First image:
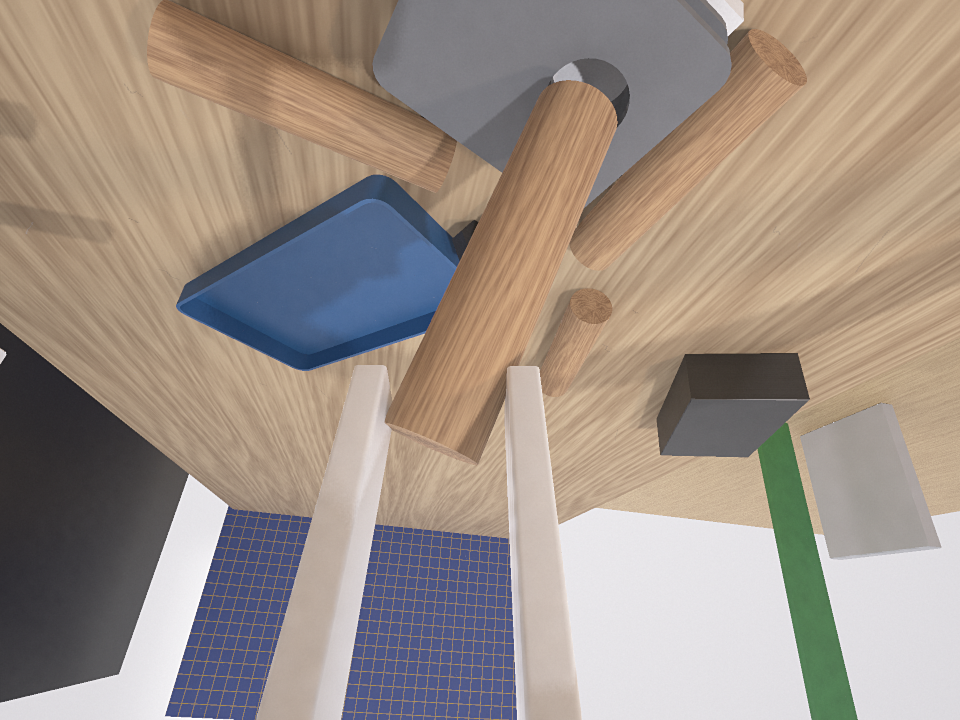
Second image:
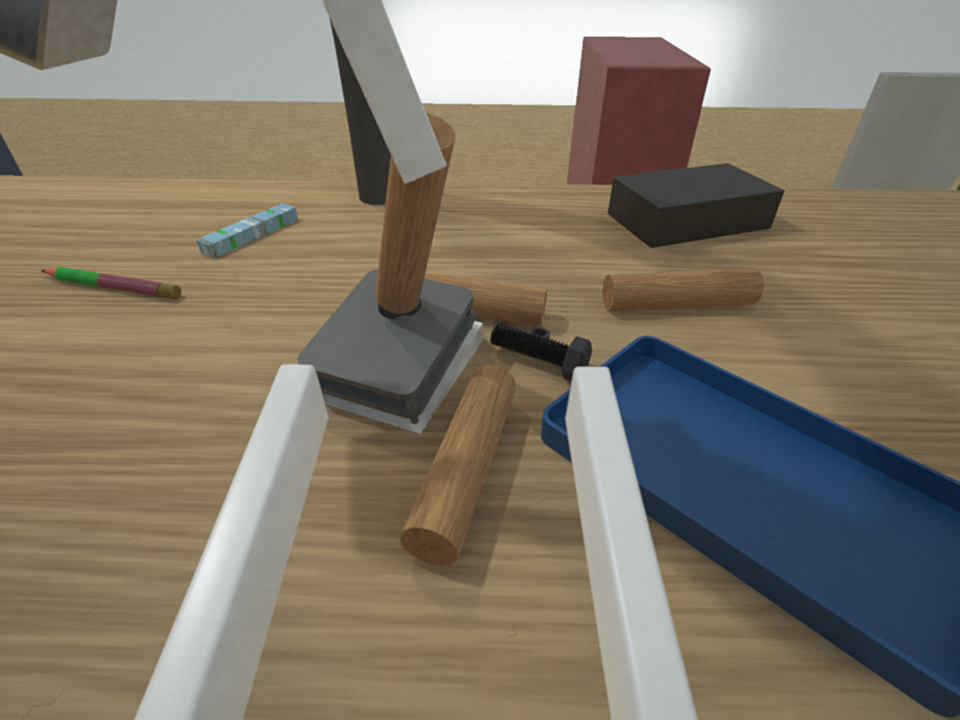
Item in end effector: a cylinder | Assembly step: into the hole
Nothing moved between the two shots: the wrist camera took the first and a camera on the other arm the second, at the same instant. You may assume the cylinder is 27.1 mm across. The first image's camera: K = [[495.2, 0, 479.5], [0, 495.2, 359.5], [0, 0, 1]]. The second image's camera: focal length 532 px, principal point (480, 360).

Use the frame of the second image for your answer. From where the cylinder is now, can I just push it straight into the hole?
No. Tilt the cylinder's tail end 14 degrees to the left and 12 degrees further from the camera, pivoting on its tip. Shift the cylinder 2.5 mm further from the camera. Then slide it straight in.
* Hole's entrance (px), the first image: (586, 102)
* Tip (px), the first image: (575, 117)
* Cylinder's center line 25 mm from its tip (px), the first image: (548, 177)
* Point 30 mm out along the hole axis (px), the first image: (577, 157)
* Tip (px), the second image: (397, 295)
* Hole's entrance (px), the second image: (399, 304)
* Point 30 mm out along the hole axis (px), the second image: (391, 266)
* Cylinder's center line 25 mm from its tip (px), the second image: (402, 268)
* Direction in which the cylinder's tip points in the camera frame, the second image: [-0.23, 0.55, 0.80]
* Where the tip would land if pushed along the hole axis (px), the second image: (400, 307)
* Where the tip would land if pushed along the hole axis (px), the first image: (578, 101)
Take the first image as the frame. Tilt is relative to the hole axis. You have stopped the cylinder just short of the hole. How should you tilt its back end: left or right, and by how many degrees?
Right, 11°
